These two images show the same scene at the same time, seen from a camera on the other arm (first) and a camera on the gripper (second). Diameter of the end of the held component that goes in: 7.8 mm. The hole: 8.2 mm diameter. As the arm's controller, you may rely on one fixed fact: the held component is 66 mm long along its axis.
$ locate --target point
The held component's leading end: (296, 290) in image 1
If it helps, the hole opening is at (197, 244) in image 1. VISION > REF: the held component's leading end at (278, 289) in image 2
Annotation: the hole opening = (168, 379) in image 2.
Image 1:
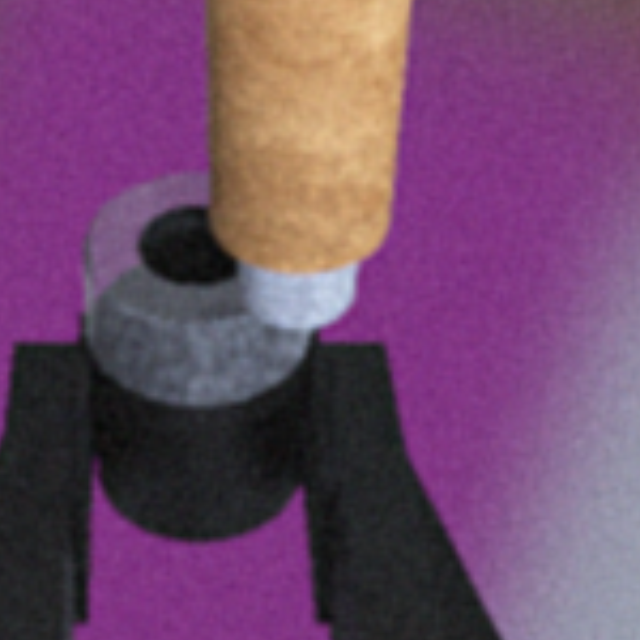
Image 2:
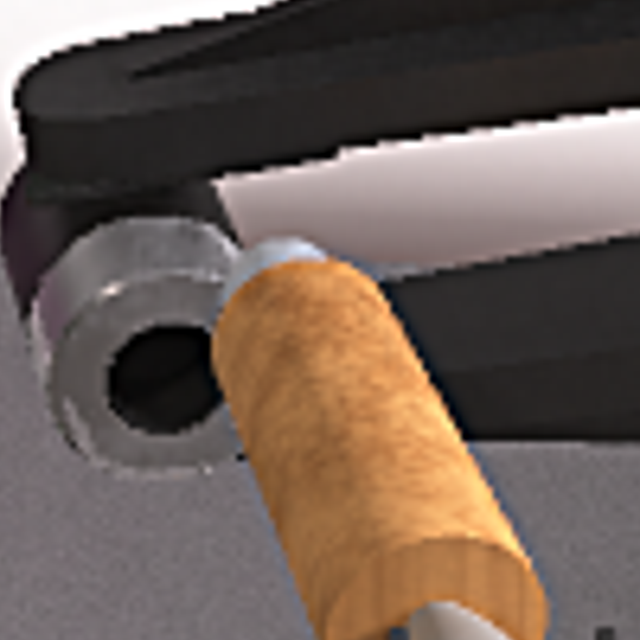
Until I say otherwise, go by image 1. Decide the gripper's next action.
Move the held component 0.007 m to the left and 0.008 m further from the camera. Then guide it straight in.
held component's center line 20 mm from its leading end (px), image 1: (305, 57)
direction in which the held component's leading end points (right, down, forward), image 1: [0.02, 0.72, 0.69]
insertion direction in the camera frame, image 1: [0.02, 0.72, 0.69]
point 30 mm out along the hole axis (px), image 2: (261, 623)
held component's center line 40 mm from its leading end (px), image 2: (431, 621)
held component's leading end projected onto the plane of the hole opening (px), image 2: (268, 267)
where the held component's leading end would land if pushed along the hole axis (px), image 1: (295, 322)
